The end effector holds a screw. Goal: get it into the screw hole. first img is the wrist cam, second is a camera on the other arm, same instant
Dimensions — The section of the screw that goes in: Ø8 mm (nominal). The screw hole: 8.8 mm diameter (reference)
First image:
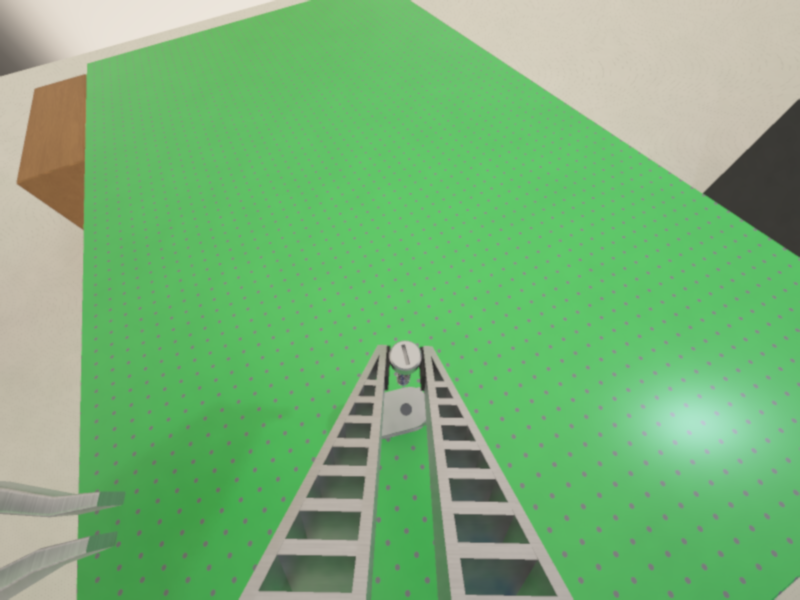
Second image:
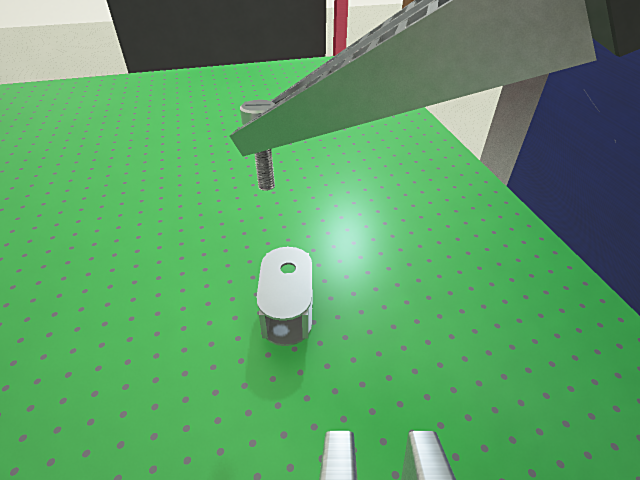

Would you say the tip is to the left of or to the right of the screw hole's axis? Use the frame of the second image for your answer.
Left

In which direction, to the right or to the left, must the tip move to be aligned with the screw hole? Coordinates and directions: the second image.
Right

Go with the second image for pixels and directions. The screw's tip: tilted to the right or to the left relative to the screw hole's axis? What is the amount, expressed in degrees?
Right, 1°

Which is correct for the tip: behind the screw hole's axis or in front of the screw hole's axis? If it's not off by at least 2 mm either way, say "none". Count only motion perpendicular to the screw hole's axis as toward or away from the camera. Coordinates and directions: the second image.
Behind

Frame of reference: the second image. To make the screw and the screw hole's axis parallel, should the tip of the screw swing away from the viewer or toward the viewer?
Away
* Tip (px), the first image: x=403, y=379
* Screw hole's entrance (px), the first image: x=406, y=409
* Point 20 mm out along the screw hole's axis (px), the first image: x=404, y=404
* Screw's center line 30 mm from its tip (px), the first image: x=404, y=361
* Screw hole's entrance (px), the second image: x=288, y=268
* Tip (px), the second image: x=266, y=187
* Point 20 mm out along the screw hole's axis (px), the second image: x=286, y=241
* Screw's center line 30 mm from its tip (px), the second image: x=260, y=125
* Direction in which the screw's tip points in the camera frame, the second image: [0.02, 0.80, 0.60]
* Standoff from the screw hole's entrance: 52.4 mm
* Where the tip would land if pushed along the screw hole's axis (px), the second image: x=274, y=264
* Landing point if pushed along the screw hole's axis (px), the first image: x=407, y=397
